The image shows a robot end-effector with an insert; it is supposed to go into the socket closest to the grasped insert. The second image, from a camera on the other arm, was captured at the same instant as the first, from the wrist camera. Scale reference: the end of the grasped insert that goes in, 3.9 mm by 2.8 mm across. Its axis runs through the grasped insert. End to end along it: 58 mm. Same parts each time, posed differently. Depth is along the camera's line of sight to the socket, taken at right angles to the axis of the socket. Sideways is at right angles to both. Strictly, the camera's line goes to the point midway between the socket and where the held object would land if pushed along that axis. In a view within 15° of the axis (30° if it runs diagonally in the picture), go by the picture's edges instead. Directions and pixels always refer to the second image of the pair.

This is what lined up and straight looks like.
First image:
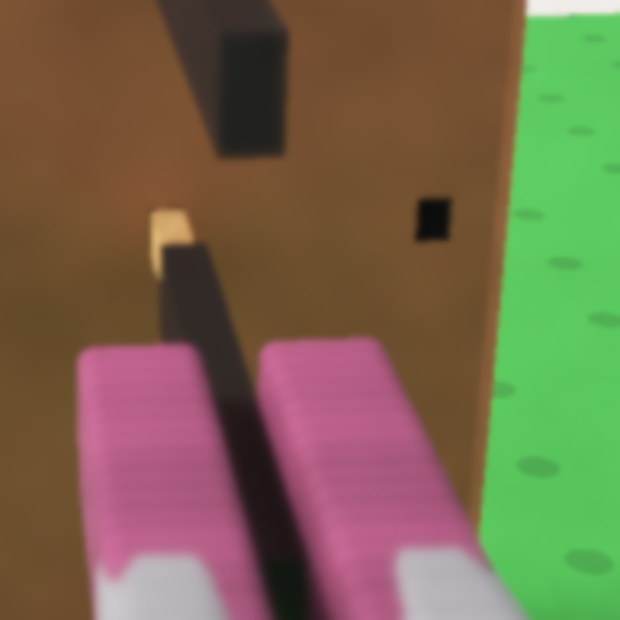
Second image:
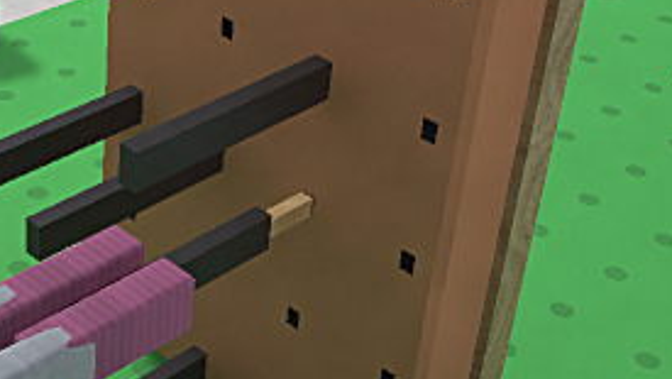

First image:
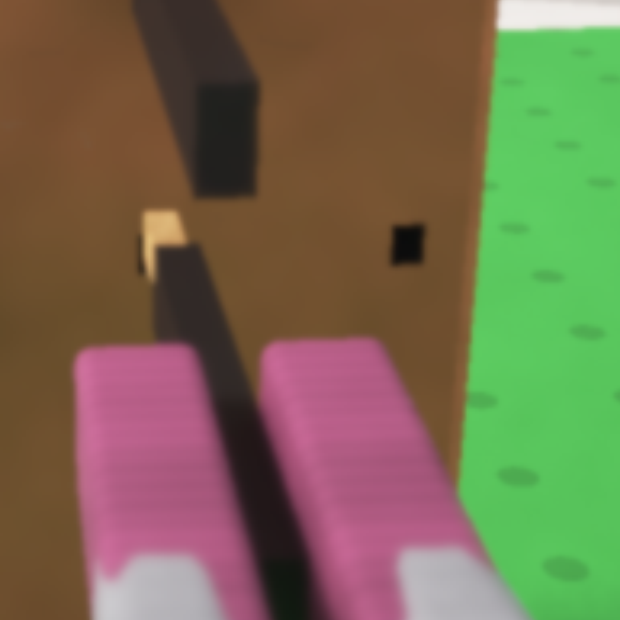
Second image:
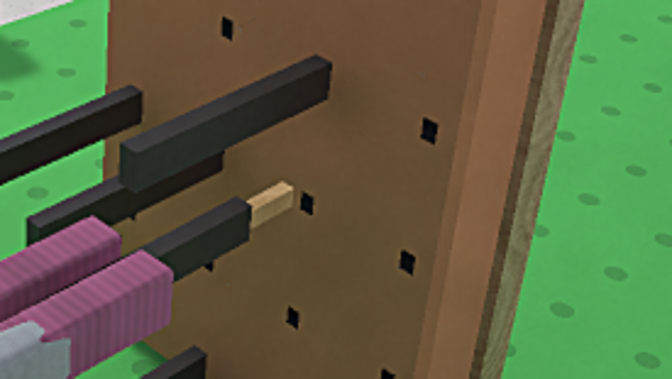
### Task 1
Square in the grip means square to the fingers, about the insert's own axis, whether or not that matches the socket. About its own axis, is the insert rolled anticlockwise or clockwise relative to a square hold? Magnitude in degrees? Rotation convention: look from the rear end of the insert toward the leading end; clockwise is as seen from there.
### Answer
0 degrees
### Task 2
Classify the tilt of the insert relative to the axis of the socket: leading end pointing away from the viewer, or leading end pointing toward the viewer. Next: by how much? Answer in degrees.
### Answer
1 degree away
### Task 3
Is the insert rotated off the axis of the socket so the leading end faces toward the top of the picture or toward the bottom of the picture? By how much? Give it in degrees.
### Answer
1 degree up
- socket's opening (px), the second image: (306, 203)
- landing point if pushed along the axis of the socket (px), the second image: (309, 182)
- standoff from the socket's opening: 5.9 mm

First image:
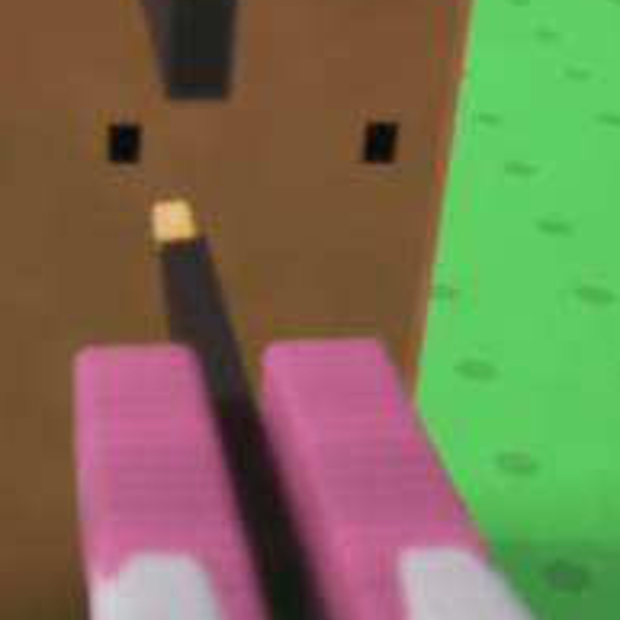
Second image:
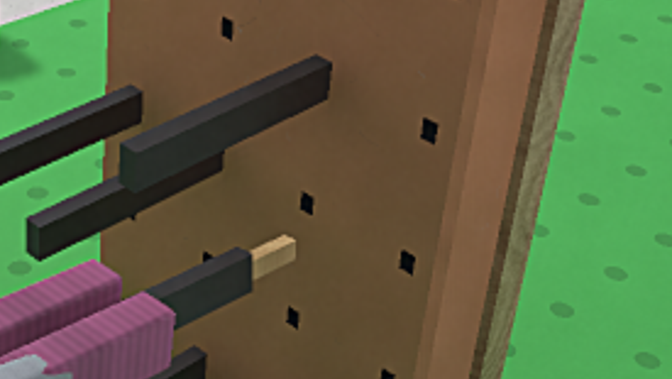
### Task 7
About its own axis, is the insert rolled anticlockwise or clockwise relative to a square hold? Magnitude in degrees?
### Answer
6 degrees anticlockwise
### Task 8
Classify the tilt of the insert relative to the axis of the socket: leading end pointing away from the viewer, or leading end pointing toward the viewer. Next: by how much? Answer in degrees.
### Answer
3 degrees away
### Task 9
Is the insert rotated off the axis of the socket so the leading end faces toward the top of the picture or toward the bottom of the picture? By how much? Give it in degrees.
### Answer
3 degrees down
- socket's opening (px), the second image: (306, 203)
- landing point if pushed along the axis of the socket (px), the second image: (319, 230)
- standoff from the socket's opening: 8.2 mm

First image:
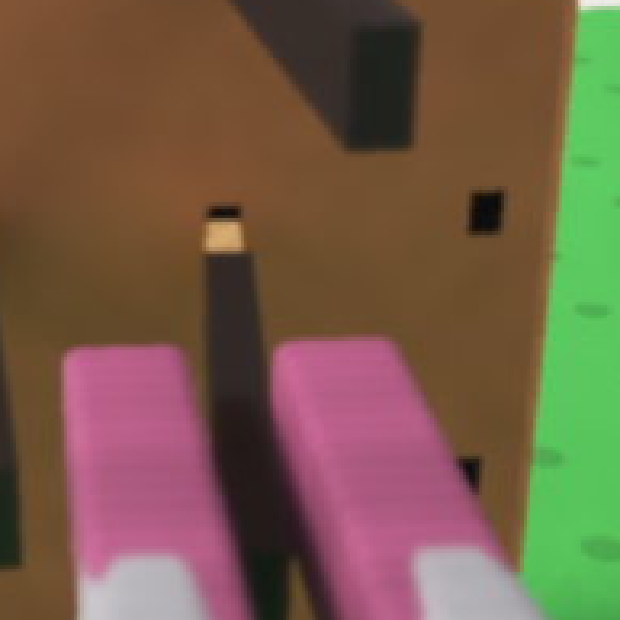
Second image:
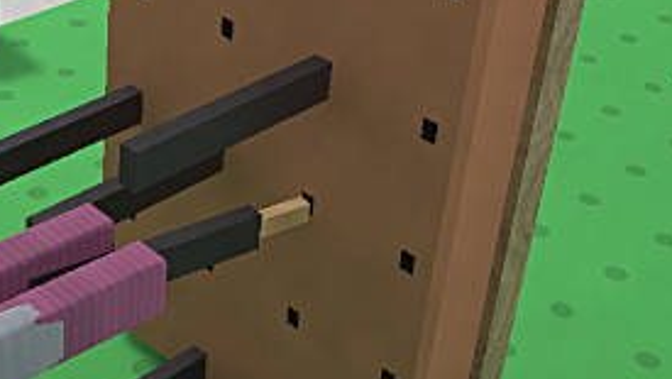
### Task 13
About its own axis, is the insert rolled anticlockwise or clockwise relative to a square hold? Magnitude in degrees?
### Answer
0 degrees
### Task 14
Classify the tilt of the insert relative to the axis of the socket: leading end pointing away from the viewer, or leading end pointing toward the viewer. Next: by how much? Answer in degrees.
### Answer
5 degrees toward
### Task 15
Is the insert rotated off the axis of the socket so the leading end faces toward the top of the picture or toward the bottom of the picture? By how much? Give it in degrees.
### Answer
7 degrees down
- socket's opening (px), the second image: (306, 203)
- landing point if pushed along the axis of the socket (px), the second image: (305, 208)
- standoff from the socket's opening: 0.4 mm

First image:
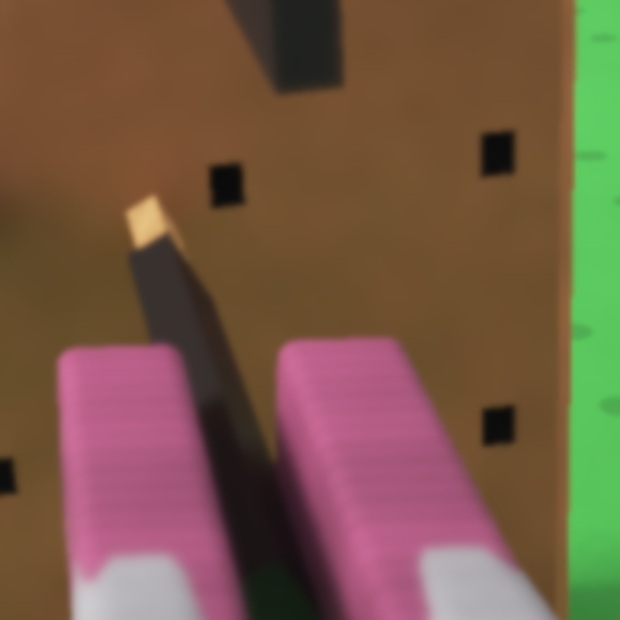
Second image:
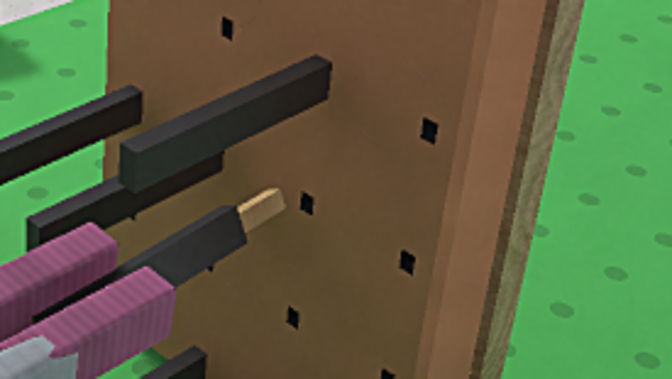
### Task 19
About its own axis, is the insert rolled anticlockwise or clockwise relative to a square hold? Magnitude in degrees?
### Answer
31 degrees anticlockwise
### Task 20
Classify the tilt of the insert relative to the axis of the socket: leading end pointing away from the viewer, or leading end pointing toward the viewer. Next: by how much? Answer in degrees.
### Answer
0 degrees
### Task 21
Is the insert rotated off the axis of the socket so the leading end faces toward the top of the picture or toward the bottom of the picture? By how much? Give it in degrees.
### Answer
2 degrees up
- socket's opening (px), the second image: (306, 203)
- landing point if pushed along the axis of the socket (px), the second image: (278, 197)
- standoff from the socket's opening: 0.2 mm

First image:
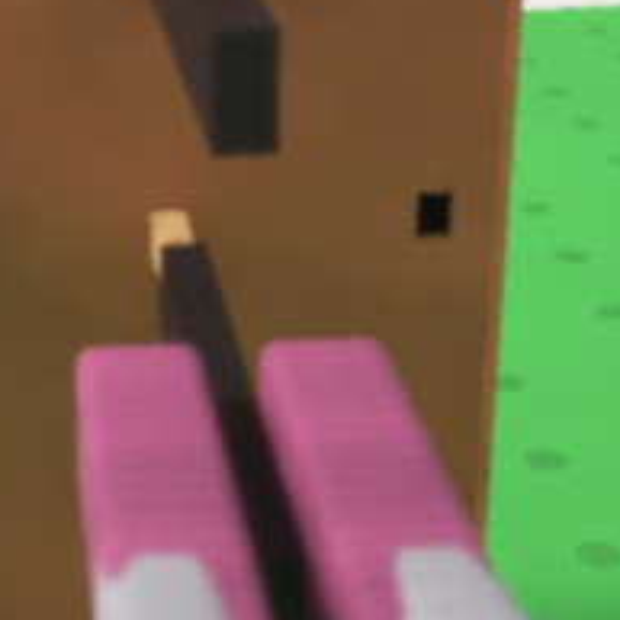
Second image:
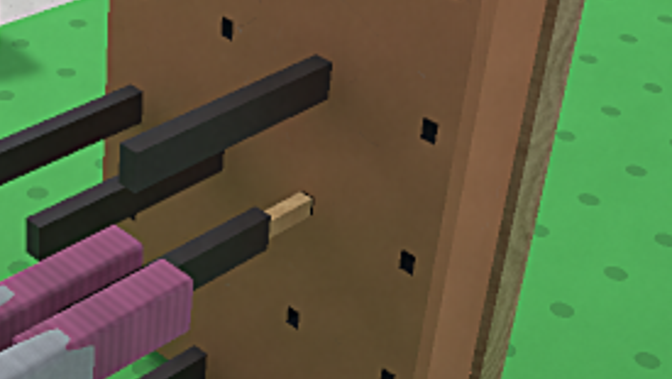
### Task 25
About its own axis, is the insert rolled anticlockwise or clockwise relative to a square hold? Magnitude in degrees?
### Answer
1 degree anticlockwise
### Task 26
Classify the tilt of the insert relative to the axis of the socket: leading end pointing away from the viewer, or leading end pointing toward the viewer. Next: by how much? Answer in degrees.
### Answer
0 degrees
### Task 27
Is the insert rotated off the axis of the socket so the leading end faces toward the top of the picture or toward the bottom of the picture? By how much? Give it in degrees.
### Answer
0 degrees
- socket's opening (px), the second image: (306, 203)
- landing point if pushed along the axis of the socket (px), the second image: (306, 203)
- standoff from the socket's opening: 0.3 mm
